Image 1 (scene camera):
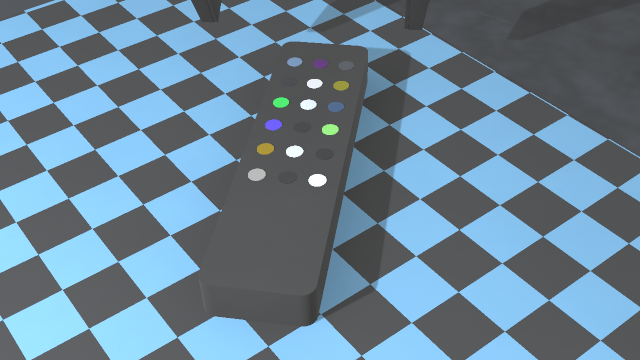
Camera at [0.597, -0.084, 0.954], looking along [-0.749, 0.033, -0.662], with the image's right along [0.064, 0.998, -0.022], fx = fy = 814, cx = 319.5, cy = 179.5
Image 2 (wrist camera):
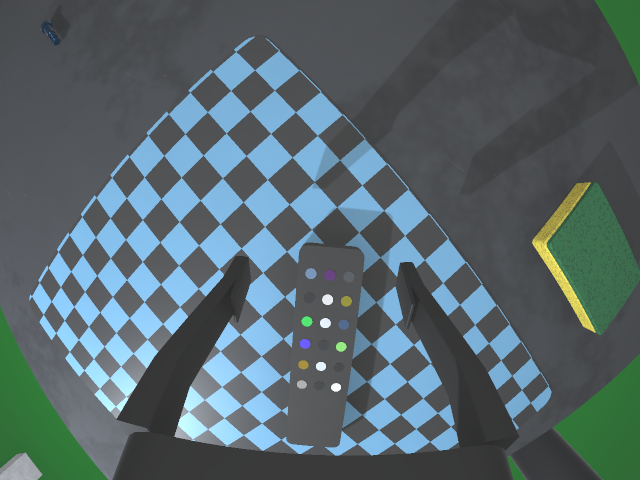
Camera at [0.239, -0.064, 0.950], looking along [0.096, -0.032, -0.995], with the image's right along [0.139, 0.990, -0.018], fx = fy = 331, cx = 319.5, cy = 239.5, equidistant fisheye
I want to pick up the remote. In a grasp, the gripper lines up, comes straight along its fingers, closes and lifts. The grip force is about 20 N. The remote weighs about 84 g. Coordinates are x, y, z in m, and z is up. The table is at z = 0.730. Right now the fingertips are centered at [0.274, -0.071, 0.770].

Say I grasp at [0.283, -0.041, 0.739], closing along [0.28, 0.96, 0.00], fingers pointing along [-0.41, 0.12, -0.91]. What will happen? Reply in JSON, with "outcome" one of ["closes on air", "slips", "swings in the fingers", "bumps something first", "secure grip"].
{"outcome": "bumps something first"}
